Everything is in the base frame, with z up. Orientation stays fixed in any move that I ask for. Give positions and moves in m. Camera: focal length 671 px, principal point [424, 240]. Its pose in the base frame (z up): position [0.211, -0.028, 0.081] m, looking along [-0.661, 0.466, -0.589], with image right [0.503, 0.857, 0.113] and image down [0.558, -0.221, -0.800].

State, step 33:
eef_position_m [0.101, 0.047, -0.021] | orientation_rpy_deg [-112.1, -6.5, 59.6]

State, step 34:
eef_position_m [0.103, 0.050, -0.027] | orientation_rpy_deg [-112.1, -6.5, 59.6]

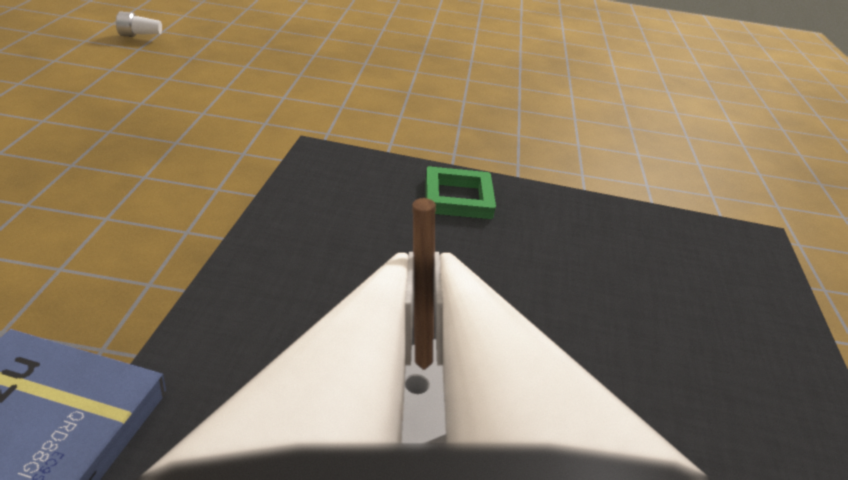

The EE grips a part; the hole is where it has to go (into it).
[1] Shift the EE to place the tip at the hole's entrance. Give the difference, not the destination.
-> [-0.004, 0.001, -0.011]
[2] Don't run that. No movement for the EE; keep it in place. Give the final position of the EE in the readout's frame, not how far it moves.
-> [0.103, 0.050, -0.027]
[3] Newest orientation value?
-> [-112.1, -6.5, 59.6]
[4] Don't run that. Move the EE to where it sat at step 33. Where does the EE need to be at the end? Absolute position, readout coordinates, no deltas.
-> [0.101, 0.047, -0.021]
